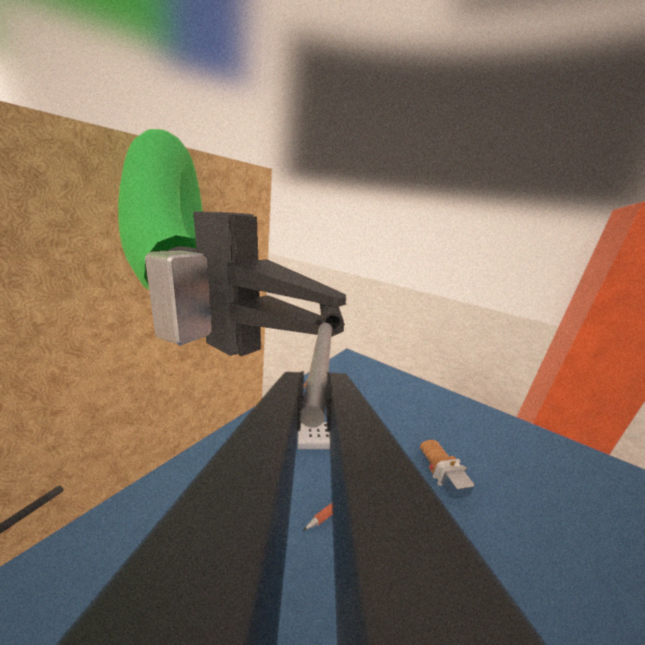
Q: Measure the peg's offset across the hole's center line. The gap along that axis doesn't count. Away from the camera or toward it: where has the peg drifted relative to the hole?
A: Away from it
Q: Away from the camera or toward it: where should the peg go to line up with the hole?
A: Toward it
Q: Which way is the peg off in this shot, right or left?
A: It's off to the left.
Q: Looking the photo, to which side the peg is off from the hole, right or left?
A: Left
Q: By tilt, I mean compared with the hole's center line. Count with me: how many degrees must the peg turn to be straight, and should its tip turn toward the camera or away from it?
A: 4 degrees, toward the camera.
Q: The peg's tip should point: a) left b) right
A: a
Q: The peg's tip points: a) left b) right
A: b
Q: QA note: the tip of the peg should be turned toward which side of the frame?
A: Left
